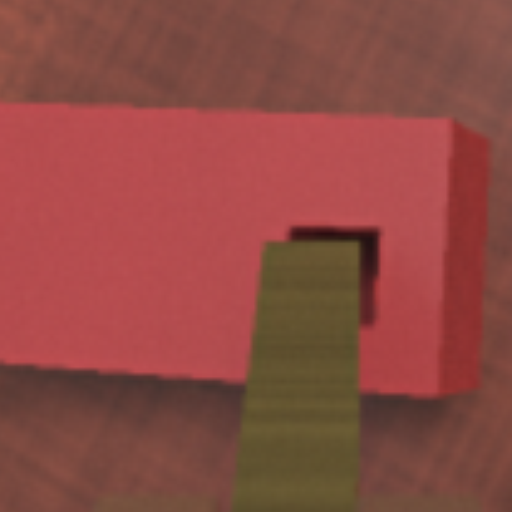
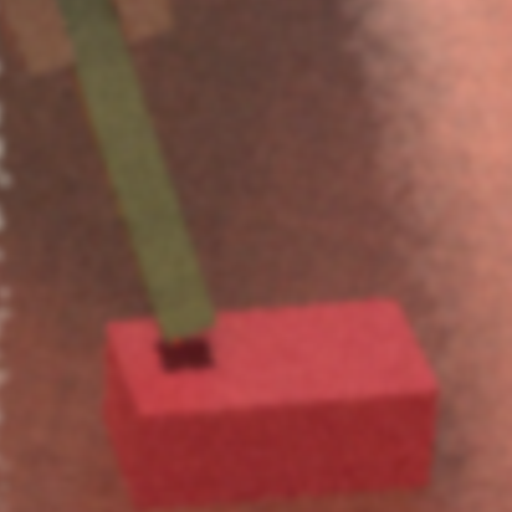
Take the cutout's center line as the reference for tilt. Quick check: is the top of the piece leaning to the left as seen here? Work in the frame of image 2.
Yes.
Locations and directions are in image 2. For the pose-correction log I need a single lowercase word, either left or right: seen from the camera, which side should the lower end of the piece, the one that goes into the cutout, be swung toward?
left
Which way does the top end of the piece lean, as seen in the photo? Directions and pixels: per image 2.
Left
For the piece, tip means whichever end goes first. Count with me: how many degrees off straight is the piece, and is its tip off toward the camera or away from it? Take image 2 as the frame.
24 degrees, toward the camera.
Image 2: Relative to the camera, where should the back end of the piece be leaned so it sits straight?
Toward the camera
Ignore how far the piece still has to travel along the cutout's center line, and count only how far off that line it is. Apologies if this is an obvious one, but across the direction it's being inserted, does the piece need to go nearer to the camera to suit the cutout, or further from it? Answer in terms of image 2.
nearer
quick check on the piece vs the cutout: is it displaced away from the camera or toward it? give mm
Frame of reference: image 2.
away from the camera, 1.1 mm
